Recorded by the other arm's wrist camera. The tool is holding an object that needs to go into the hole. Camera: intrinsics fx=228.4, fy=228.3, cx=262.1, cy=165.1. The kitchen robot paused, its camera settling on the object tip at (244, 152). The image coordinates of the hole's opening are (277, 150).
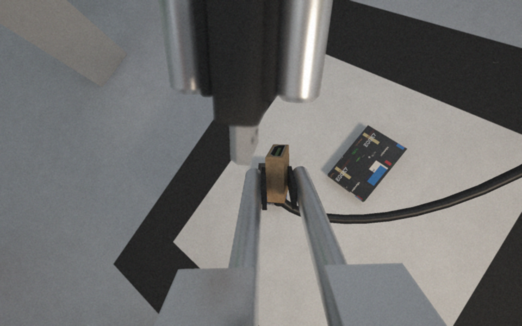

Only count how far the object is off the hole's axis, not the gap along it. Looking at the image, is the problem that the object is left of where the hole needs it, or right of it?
It's left of it.
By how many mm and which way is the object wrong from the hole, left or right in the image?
10.4 mm left
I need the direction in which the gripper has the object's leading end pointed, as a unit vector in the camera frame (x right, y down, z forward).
[-0.03, 0.90, 0.44]
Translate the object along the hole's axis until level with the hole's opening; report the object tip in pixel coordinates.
(251, 219)
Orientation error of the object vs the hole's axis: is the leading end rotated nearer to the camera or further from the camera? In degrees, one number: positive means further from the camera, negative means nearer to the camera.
+1.5
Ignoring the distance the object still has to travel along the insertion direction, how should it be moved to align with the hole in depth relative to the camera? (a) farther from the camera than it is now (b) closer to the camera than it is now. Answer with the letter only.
a
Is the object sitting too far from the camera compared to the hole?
No
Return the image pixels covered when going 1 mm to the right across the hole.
2.1
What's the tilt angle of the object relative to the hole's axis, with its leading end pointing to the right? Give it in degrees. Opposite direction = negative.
-4.9
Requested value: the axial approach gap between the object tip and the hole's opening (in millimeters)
19.5
